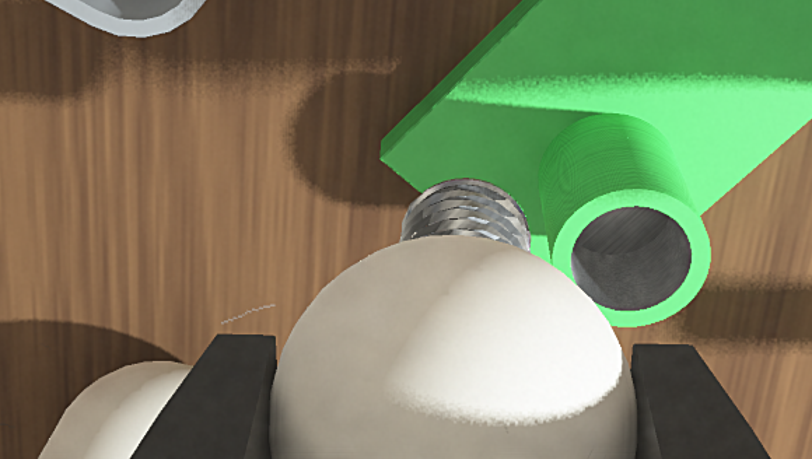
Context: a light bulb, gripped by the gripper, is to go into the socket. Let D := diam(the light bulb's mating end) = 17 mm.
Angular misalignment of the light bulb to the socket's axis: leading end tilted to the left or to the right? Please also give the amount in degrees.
right, 4 degrees

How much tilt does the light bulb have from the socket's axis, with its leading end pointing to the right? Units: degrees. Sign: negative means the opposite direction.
4

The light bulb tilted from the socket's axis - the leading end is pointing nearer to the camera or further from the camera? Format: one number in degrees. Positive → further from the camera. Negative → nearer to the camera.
0

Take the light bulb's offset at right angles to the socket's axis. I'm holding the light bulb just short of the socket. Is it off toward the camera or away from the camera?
It's off toward the camera.

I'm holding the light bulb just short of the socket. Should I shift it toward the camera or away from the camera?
I should shift it away from the camera.

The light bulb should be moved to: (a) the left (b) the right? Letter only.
b

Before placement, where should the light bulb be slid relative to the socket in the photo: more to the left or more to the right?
It should be slid more to the right.

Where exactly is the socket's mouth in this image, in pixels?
(631, 259)

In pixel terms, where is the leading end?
(466, 231)

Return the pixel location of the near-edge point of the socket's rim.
(623, 207)

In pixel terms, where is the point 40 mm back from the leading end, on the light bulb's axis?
(451, 425)

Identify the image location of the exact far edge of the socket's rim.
(638, 310)

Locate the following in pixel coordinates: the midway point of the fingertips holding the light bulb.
(452, 379)

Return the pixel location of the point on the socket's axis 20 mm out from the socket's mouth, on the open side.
(652, 335)

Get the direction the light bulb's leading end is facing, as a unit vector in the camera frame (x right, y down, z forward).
[0.08, -0.42, 0.90]

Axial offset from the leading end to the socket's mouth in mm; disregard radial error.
16.3 mm

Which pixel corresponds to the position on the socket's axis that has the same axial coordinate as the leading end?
(648, 320)

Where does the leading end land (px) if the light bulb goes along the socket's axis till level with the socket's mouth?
(463, 177)
